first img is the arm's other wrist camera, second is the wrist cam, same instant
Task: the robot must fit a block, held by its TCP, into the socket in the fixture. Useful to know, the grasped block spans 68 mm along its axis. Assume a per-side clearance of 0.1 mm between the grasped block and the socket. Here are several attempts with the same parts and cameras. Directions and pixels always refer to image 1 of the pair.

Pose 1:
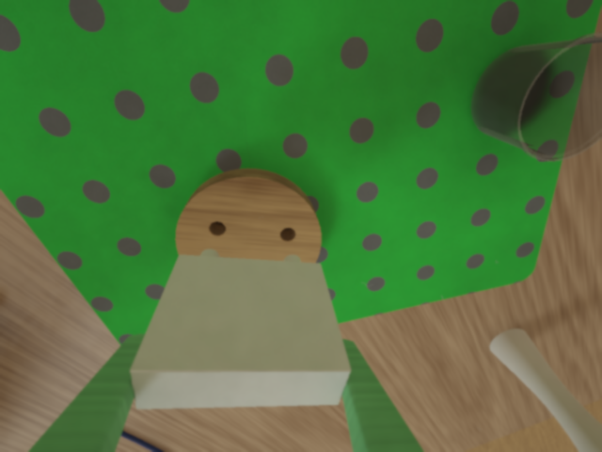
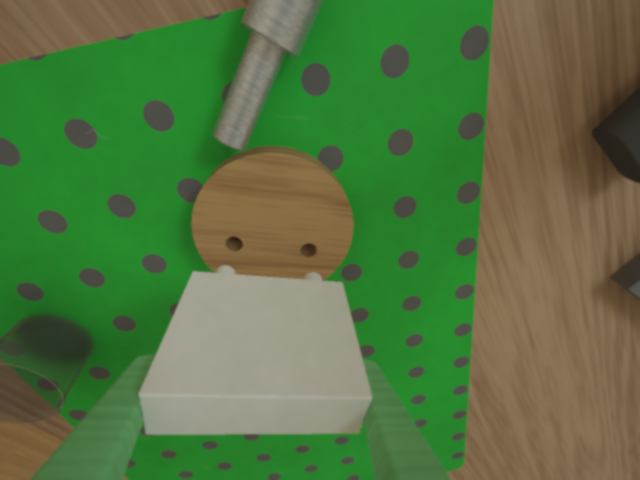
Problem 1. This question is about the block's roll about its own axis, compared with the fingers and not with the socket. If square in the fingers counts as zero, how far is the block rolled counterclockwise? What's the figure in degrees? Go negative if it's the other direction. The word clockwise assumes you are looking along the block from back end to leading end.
0

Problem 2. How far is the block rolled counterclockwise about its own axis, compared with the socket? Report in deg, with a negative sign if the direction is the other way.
0

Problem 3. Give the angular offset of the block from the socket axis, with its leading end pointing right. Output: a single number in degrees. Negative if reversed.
0
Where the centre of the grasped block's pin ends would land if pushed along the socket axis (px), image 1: (253, 231)

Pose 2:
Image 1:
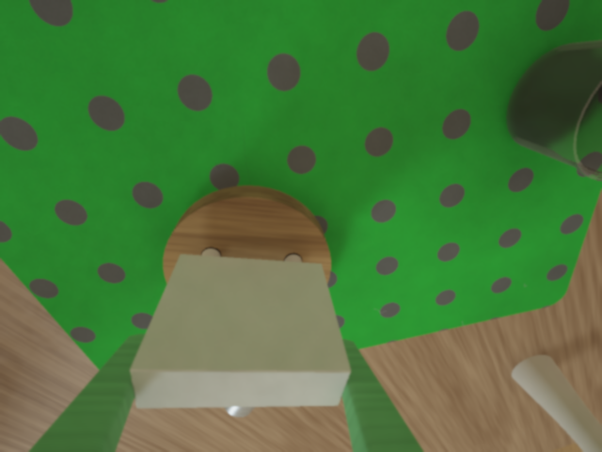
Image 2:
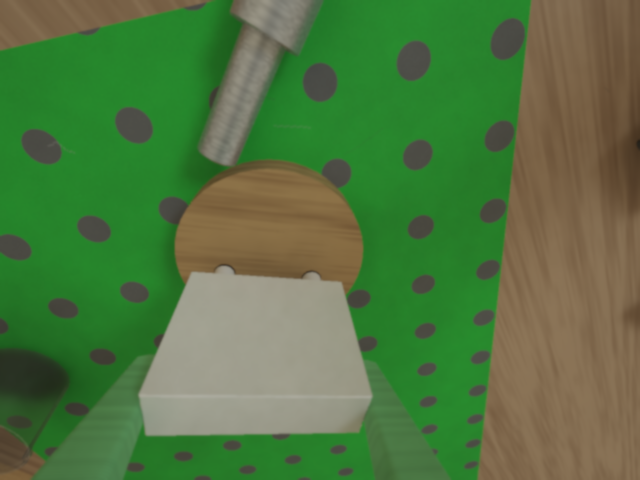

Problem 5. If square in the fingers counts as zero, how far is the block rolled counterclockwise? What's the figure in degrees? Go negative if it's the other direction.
0

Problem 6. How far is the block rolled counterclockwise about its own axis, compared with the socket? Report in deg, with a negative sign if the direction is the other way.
0

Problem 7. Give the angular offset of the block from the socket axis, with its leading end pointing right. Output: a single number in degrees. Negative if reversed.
0
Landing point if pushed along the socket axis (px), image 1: (253, 258)

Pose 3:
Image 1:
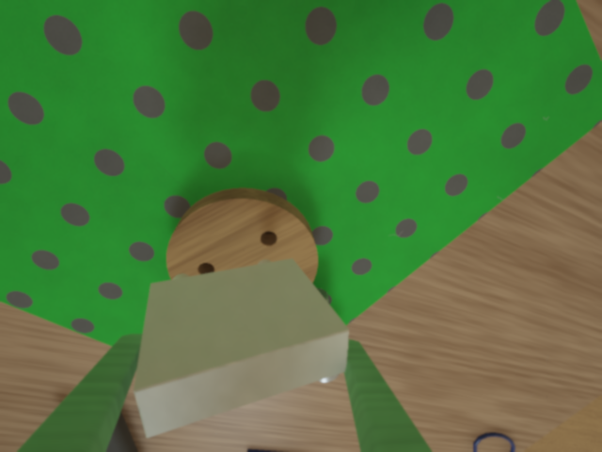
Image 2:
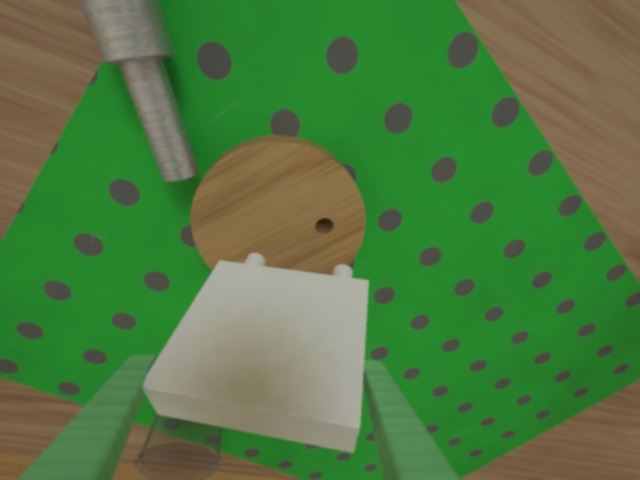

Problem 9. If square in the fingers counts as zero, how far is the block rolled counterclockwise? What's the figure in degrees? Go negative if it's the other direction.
9

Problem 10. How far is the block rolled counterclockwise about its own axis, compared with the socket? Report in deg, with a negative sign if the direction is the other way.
-29

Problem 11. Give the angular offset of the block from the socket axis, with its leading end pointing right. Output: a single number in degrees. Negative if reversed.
-13
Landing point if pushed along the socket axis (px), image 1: (228, 253)

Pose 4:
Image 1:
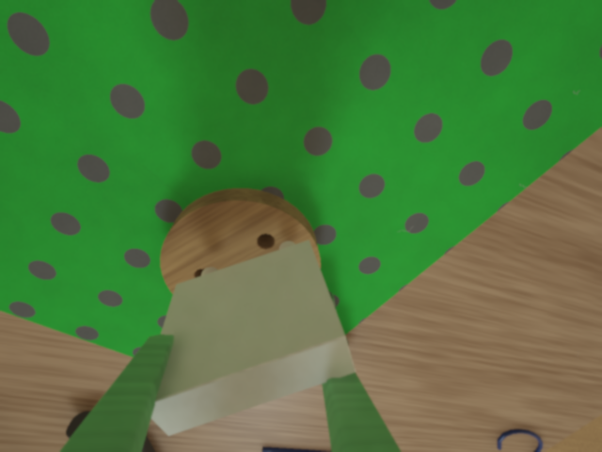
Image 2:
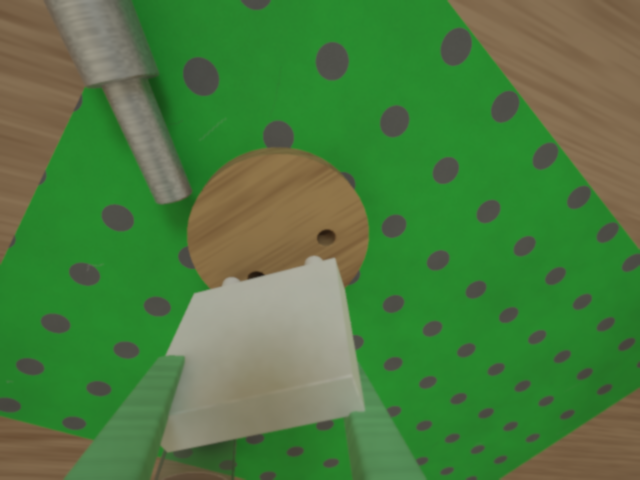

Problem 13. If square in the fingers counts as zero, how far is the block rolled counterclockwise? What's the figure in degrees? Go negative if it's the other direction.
25

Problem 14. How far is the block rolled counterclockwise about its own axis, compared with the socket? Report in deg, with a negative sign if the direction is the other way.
-15

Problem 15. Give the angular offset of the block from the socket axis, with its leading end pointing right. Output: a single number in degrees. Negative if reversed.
-4
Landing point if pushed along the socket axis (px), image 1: (250, 253)

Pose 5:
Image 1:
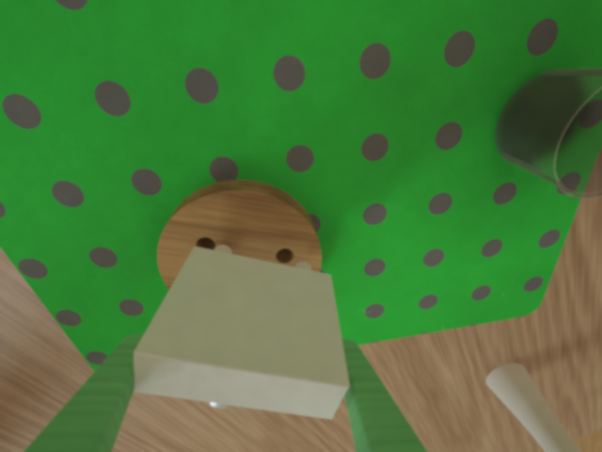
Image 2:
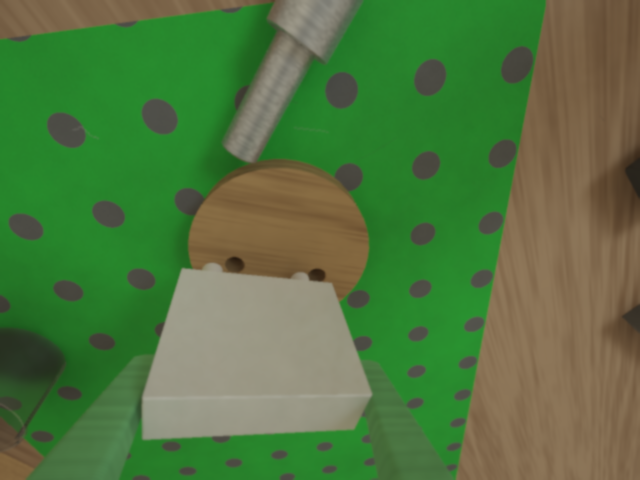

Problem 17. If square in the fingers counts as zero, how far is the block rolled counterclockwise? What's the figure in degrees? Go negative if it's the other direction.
-6

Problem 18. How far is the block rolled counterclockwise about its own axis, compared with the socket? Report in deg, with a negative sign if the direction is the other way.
-2

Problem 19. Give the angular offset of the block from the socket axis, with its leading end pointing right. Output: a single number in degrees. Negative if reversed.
5
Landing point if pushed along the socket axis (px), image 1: (263, 253)
